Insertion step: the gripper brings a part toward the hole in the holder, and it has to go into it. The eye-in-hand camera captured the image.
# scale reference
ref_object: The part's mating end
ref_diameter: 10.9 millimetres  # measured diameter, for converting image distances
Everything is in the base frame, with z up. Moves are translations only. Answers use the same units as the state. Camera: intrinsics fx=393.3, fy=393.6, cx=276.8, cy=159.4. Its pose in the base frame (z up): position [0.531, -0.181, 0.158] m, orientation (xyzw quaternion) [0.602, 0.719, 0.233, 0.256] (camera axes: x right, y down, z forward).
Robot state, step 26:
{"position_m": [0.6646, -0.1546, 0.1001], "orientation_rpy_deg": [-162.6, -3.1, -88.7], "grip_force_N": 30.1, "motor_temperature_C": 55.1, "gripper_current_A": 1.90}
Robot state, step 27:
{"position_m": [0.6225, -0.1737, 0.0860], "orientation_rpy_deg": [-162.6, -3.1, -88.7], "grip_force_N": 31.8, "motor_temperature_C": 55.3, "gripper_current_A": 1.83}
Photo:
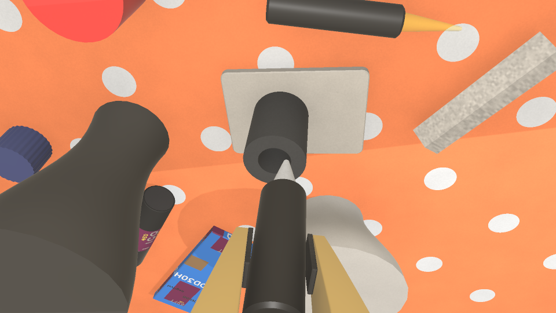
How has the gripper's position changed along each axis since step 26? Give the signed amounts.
[-0.0421, -0.0191, -0.0141]
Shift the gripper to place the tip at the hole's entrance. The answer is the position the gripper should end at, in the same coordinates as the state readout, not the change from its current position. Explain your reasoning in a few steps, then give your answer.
Now at [0.6225, -0.1737, 0.0860]
Move by [0.0074, -0.0042, -0.0079]
x: 0.6225 + 0.0074 = 0.6299
y: -0.1737 - 0.0042 = -0.1779
z: 0.0860 - 0.0079 = 0.0781
Final answer: [0.6299, -0.1779, 0.0781]
